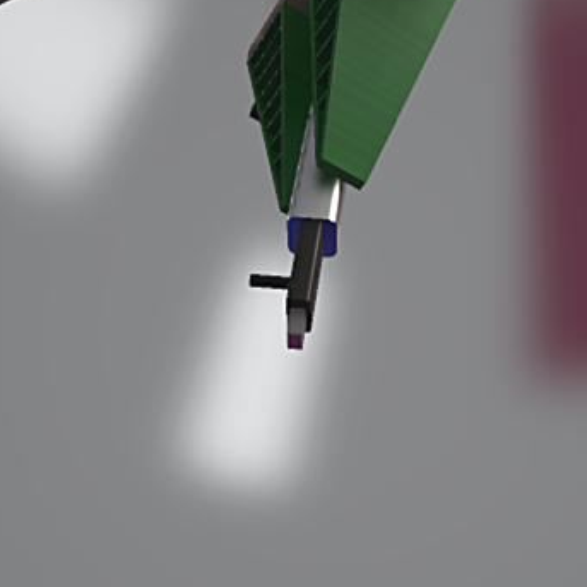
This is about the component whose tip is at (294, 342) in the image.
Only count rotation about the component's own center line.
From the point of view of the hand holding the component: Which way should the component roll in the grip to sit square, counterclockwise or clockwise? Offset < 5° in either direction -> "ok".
Counterclockwise
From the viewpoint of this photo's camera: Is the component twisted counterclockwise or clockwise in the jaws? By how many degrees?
31.3° counterclockwise
